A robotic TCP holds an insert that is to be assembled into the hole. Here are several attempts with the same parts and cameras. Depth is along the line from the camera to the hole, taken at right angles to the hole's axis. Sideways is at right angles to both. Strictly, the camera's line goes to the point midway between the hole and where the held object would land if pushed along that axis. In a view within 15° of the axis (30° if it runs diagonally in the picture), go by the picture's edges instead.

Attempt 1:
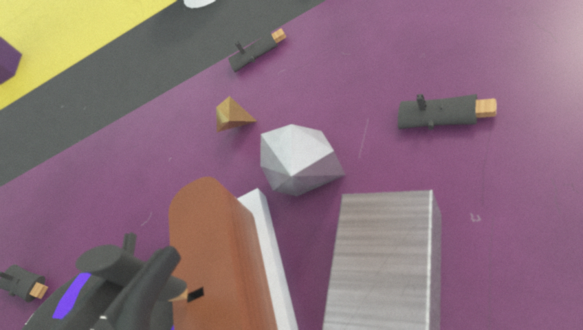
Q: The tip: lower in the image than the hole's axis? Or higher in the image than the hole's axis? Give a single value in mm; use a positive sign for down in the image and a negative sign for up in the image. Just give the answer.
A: 2.4
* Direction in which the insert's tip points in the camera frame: [0.35, 0.50, 0.79]
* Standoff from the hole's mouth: 3.5 mm

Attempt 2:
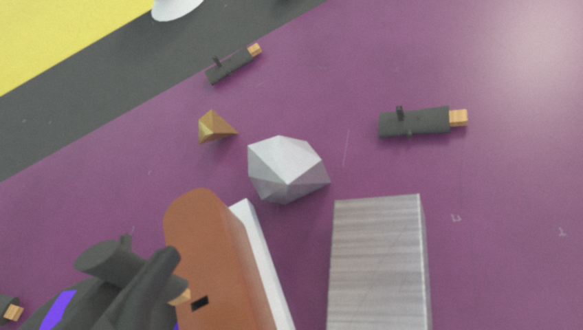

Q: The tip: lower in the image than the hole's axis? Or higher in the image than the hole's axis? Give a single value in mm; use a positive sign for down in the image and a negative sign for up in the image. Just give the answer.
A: 1.2
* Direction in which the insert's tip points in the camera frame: [0.42, 0.53, 0.74]
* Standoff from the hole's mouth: 7.9 mm

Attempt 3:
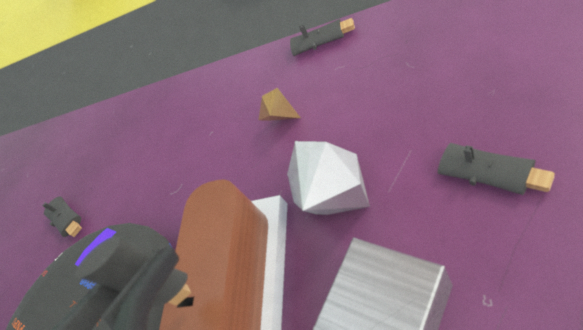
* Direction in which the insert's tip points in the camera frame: [0.39, 0.50, 0.77]
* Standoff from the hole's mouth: 7.1 mm

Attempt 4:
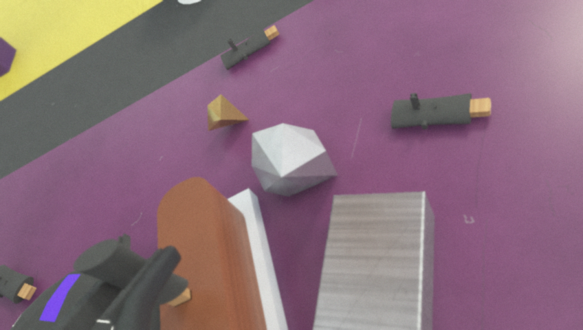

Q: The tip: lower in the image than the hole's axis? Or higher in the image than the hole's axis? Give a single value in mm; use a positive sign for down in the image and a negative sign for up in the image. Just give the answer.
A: 0.0
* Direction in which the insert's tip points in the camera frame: [0.42, 0.53, 0.74]
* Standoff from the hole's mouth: 0.1 mm

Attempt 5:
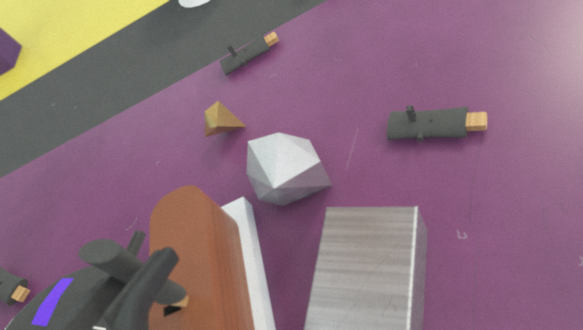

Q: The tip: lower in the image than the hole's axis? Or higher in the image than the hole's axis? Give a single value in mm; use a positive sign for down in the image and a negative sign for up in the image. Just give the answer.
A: -2.9
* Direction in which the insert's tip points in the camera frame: [0.38, 0.58, 0.72]
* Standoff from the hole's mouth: 0.3 mm

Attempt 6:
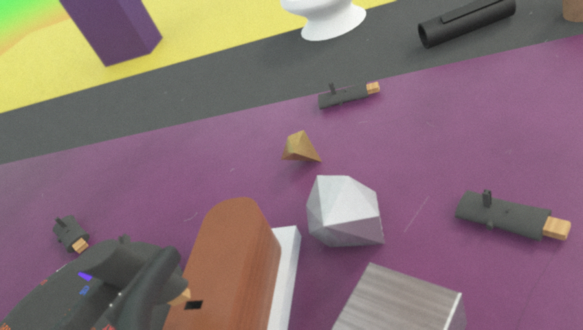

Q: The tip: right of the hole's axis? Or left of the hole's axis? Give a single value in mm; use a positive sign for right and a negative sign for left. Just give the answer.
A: -1.0
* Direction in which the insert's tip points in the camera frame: [0.42, 0.53, 0.74]
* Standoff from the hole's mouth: 6.3 mm

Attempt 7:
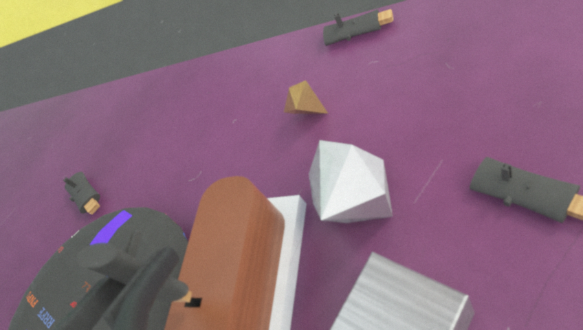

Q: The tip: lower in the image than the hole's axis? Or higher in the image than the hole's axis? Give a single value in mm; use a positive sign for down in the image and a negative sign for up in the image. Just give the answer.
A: -0.1
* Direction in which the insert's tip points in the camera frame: [0.42, 0.52, 0.74]
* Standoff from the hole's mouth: 5.1 mm

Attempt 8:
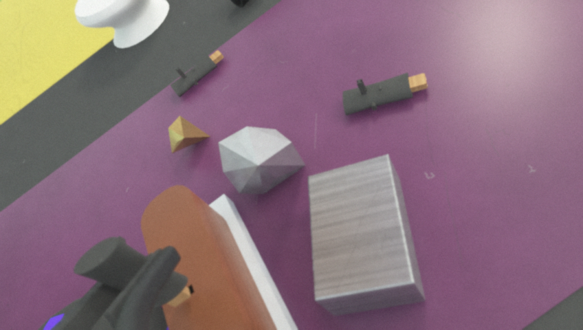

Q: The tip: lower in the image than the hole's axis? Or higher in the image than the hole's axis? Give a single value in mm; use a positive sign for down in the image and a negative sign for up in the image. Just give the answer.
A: 1.4
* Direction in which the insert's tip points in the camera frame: [0.41, 0.53, 0.75]
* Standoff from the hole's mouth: 2.3 mm
